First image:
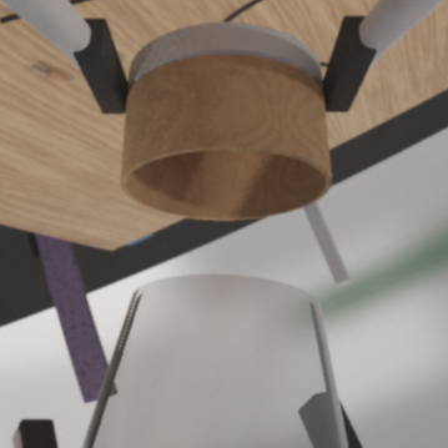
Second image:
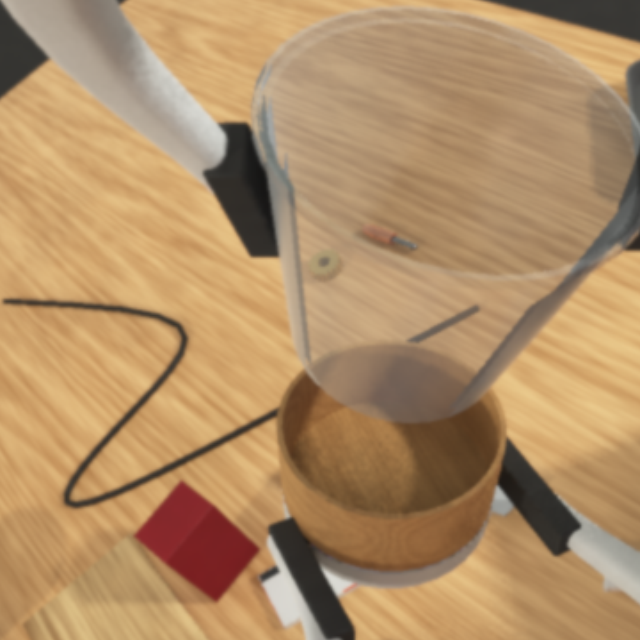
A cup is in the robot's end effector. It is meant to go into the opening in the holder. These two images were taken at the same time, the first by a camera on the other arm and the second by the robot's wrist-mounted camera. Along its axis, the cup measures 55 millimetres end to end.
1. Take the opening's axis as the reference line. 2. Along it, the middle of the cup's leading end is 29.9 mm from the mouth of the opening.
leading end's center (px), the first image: [225, 308]
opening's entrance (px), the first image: [226, 189]
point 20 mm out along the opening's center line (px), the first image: [226, 267]
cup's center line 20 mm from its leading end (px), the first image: [220, 391]
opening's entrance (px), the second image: [392, 422]
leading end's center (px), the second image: [398, 330]
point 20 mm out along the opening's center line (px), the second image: [396, 363]
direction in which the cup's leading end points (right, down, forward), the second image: [-0.20, 0.72, 0.66]
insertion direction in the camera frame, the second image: [-0.07, 0.81, 0.58]
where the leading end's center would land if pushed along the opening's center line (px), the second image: [392, 421]
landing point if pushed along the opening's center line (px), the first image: [225, 189]

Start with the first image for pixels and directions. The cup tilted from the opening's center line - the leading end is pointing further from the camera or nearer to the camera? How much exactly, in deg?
further, 9.9 deg

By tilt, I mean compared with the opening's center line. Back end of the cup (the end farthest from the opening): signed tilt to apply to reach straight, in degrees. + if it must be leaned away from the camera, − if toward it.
9.9°

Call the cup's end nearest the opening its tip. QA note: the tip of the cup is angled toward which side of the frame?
Right

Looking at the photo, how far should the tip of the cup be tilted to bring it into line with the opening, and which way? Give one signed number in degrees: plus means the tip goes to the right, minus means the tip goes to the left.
-3.2°
